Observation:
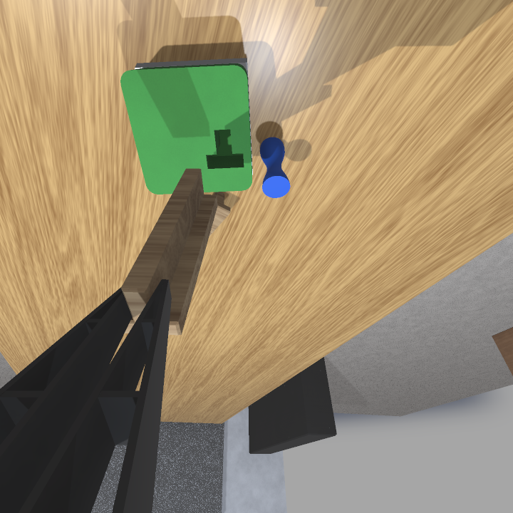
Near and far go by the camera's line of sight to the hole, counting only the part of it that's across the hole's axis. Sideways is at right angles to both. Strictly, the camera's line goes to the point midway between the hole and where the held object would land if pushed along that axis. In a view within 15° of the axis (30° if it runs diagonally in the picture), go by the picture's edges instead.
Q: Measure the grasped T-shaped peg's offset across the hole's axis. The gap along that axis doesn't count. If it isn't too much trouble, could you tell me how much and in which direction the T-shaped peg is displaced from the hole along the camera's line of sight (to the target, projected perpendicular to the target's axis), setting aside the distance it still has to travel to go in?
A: 15.8 mm away from the camera
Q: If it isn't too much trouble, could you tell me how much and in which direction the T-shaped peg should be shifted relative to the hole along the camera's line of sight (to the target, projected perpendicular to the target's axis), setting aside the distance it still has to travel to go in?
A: 15.8 mm toward the camera
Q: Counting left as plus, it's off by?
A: 9.7 mm
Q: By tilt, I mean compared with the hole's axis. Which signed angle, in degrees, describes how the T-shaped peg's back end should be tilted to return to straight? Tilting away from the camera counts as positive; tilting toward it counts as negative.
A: -6°
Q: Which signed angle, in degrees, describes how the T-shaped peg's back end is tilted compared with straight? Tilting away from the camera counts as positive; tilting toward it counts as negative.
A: +6°
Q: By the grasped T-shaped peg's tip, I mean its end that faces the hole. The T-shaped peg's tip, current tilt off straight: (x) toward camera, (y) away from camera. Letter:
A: x
